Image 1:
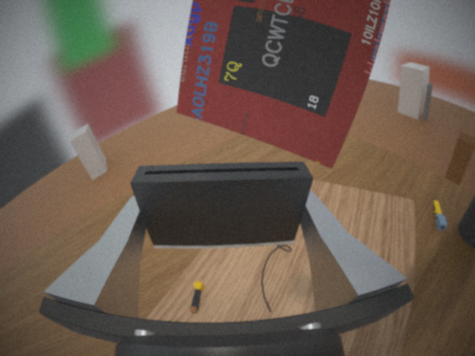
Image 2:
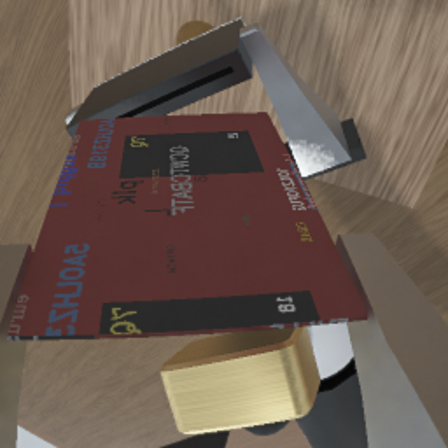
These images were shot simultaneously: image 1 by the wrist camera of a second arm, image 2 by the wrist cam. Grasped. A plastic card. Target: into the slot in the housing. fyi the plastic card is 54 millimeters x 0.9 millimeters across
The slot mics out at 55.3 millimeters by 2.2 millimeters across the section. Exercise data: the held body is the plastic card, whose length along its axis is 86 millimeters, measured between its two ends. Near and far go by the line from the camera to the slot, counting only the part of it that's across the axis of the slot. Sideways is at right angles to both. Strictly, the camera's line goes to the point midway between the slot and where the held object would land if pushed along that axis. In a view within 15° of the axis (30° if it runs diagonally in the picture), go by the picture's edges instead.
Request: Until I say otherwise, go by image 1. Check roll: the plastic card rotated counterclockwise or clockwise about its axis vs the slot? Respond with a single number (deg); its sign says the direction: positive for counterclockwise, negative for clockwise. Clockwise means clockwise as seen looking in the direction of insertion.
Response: -26
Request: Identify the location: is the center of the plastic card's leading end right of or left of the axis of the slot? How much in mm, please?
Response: right, 8.9 mm
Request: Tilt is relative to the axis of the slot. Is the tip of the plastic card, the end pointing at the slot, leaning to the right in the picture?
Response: No
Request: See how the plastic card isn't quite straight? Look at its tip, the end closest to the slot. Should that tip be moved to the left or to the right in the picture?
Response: Right
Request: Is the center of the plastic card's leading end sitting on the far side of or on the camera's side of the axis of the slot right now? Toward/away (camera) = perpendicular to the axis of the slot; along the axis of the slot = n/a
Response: camera's side
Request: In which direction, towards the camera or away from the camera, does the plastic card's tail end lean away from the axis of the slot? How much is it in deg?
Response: away, 1°
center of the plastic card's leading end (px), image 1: x=249, y=136
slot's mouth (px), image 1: x=221, y=170
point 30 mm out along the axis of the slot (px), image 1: x=219, y=82
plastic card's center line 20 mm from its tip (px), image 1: x=265, y=73
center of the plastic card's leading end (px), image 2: x=173, y=116
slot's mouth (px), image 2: x=153, y=103
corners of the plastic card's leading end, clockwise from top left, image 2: x=85, y=119, x=262, y=112, x=262, y=114, x=85, y=122
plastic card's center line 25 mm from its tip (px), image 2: x=176, y=153
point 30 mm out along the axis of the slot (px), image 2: x=133, y=150
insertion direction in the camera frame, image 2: [0.09, -0.58, 0.81]
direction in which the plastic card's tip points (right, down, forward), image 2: [-0.08, -0.51, 0.86]
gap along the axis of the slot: 13.5 mm
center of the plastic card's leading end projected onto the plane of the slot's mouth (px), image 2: x=180, y=97
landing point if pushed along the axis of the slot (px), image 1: x=247, y=172
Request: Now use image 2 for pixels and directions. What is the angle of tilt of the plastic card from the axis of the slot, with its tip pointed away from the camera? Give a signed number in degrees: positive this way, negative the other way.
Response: +8
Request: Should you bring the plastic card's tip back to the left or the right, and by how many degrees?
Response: The right, 7°
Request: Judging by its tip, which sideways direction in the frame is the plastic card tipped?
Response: Left
